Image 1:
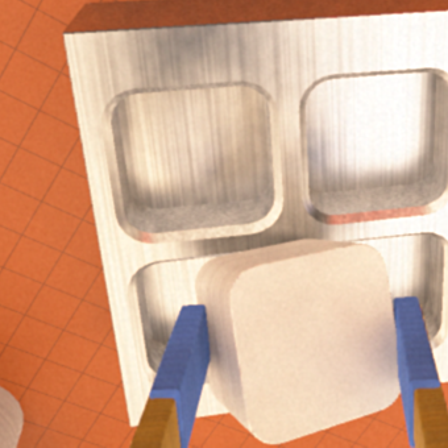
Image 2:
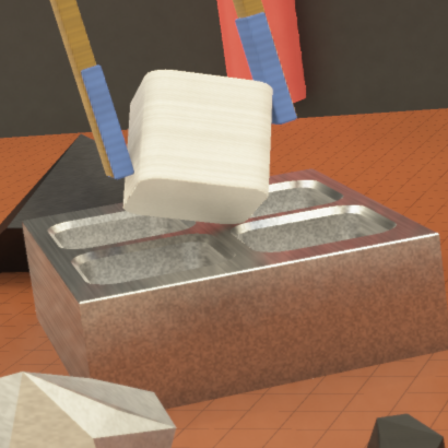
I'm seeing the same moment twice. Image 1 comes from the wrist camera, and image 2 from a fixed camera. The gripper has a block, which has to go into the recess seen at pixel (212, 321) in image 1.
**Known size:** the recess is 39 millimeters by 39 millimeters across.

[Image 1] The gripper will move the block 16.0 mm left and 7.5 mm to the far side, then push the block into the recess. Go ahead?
Not yet. Tilt the block's tail end 15.8° left and 26.9° to the far side, pivoting on its leading end. Then make that move, and guide it straight in.

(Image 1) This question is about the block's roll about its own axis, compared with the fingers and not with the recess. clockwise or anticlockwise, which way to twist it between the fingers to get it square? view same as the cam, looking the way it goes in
clockwise

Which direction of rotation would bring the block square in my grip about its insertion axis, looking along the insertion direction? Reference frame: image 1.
Clockwise
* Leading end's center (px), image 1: [272, 319]
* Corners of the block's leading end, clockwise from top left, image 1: [190, 262], [326, 234], [347, 372], [213, 412]
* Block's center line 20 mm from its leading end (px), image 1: [300, 330]
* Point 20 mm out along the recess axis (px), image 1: [213, 370]
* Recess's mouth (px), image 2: [151, 257]
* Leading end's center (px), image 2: [194, 202]
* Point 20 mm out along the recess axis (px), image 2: [142, 189]
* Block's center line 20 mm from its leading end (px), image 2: [197, 137]
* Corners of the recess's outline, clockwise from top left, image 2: [74, 256], [201, 232], [234, 259], [96, 285]
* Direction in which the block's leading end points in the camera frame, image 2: [-0.04, 0.94, -0.33]
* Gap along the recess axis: 12.1 mm
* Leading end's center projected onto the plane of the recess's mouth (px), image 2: [199, 242]
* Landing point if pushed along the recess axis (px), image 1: [268, 292]

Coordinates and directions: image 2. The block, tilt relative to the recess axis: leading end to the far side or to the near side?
Near side

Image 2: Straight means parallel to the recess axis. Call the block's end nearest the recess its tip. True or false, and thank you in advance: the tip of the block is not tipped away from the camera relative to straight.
True
